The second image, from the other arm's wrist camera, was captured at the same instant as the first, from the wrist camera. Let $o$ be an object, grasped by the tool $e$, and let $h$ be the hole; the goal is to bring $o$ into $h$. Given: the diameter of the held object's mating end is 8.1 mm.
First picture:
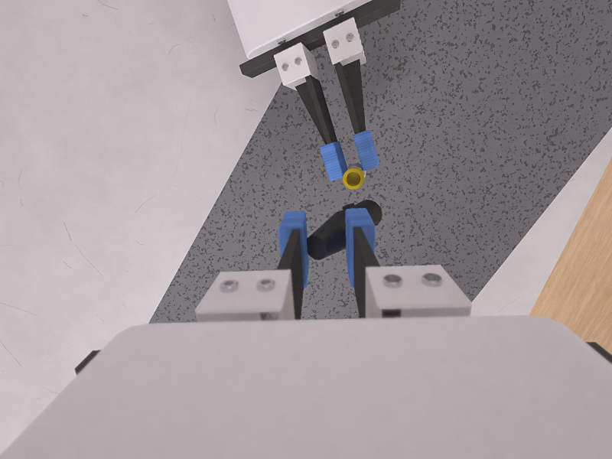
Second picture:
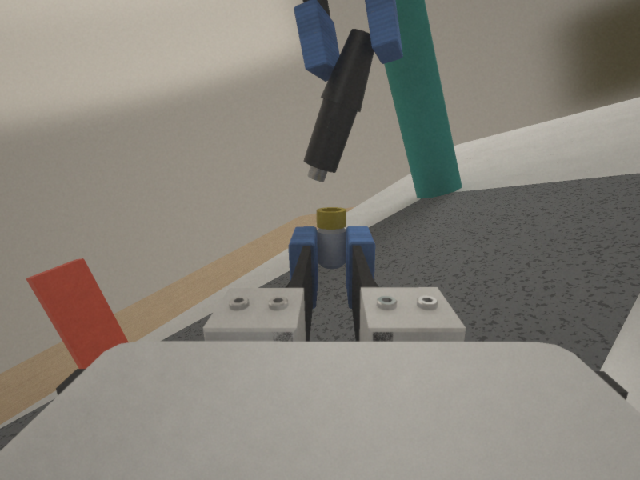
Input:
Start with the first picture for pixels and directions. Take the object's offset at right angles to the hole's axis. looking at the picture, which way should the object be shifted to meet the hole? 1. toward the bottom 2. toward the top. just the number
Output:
2
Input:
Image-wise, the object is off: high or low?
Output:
Low
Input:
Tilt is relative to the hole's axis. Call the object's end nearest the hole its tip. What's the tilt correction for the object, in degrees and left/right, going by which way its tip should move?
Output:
21° left
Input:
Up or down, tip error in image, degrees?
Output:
Up 2°
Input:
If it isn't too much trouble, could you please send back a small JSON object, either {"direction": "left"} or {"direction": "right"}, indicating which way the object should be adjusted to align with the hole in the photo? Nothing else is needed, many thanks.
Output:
{"direction": "left"}
